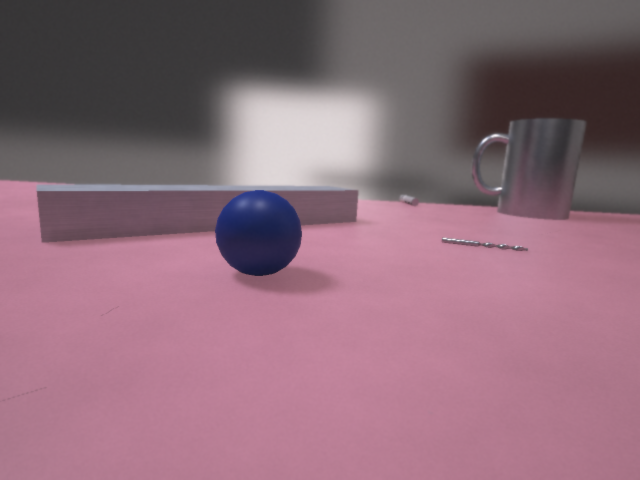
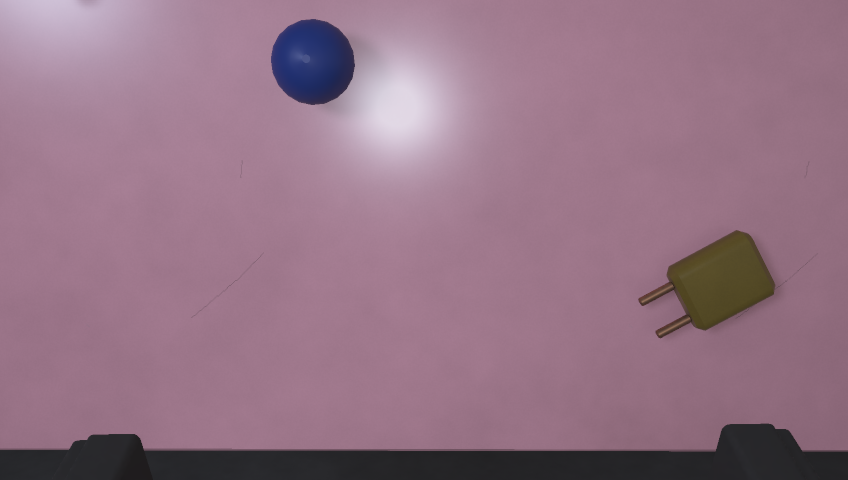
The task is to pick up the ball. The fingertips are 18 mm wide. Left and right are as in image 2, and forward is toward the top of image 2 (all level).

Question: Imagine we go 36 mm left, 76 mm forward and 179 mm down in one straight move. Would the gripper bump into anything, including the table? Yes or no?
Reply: No
